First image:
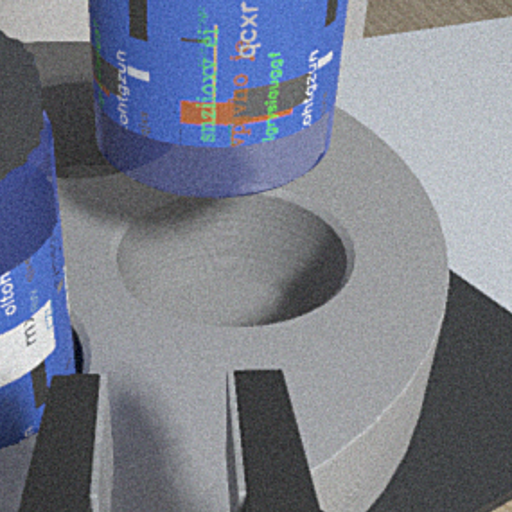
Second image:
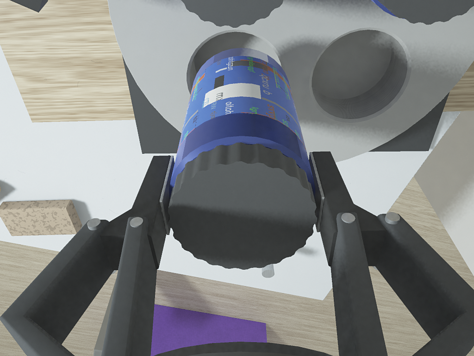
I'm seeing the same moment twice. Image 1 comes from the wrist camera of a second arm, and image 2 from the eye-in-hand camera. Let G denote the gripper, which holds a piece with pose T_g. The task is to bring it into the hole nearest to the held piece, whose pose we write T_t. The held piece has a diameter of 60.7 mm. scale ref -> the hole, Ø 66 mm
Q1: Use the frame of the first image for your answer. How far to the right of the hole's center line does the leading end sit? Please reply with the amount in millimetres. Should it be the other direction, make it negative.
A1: -6.3

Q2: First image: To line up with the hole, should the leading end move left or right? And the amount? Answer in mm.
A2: Right, 6.3 mm

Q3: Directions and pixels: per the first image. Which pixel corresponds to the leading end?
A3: [212, 137]

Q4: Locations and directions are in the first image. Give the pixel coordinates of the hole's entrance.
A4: [231, 248]

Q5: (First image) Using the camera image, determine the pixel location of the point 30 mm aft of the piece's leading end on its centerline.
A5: [216, 24]

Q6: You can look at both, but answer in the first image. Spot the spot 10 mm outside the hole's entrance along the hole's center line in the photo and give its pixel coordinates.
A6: [233, 218]

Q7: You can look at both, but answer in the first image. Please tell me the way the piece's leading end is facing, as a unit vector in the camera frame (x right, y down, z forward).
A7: [0.02, 0.70, 0.72]

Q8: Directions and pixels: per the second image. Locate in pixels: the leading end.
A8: [241, 95]

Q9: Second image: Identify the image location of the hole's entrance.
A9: [236, 80]

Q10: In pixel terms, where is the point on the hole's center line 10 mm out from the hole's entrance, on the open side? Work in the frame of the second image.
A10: [235, 86]

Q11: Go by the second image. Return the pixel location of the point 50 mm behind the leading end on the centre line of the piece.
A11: [241, 137]

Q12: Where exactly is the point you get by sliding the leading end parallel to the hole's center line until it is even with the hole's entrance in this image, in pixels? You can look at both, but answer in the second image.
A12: [240, 73]

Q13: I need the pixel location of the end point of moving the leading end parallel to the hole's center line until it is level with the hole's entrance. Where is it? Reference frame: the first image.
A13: [209, 248]

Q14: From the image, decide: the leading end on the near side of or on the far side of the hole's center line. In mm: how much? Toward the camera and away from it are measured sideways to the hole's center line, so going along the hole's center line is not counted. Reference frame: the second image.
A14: Near side, 5.3 mm

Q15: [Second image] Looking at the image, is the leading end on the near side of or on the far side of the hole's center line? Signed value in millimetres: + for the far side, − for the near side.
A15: -5.3
